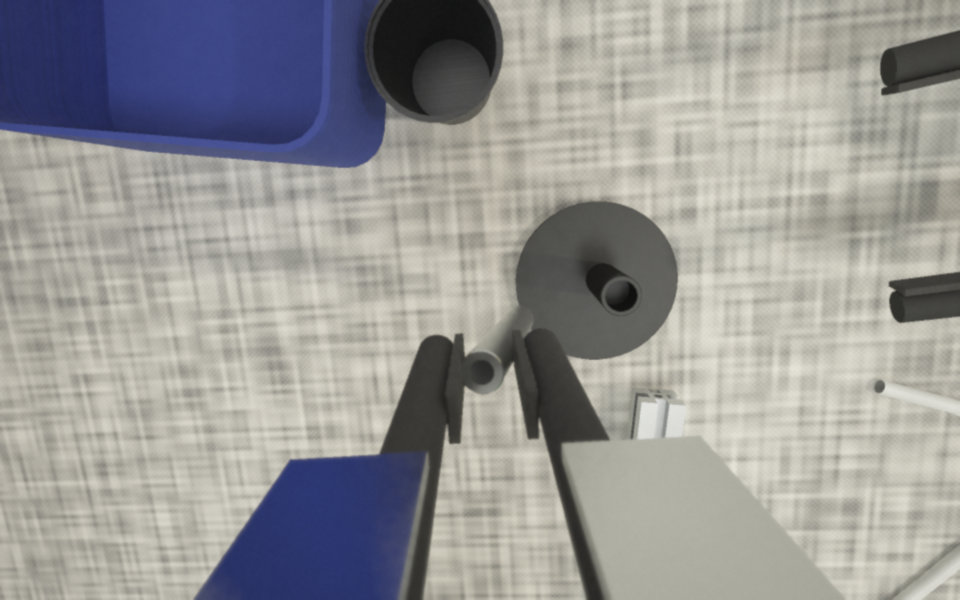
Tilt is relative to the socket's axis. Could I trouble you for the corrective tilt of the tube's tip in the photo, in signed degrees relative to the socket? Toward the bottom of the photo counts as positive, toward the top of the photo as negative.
-3°
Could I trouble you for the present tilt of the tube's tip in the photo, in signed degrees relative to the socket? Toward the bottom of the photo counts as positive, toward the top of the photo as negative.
+3°
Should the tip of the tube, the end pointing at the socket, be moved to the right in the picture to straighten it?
No
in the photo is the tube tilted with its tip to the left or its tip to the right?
right
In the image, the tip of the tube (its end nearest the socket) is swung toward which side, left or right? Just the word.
right
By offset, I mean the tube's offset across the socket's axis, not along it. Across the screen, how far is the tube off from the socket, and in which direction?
38.6 mm to the left
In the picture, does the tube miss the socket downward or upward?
It misses downward in the picture.
